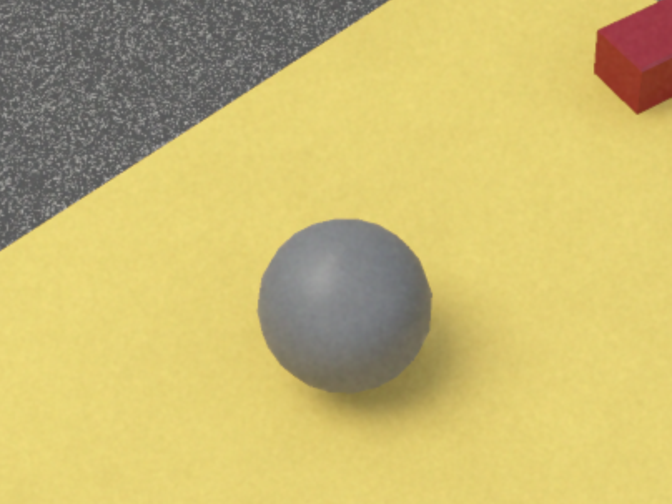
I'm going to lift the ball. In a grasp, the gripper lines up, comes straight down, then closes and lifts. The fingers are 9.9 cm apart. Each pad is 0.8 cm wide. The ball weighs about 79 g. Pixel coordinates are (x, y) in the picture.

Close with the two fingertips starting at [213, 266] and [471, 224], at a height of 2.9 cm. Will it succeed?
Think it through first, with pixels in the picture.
Way in: clear.
The fingers overlap it by 1.9 cm from their tips.
They meet a corner or a slope.
That's too steep for friction to hold.
Answer: No.
